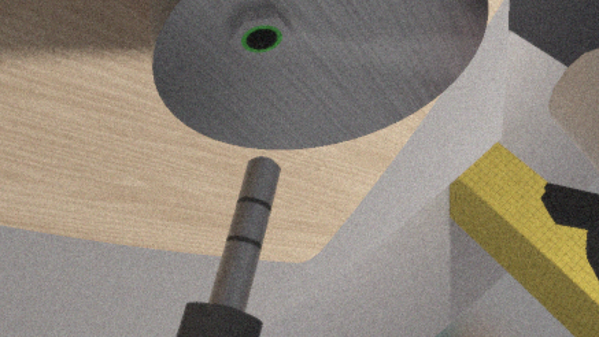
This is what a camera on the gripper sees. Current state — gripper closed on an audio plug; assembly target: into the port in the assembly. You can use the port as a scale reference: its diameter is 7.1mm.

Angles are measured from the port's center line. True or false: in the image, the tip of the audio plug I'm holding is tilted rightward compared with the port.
True

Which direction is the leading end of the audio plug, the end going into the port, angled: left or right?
right

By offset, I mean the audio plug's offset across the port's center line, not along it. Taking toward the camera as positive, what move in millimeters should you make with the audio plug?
-1.0 mm

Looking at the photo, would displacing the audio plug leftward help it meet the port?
No

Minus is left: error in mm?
-3.8 mm

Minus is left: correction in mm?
3.8 mm
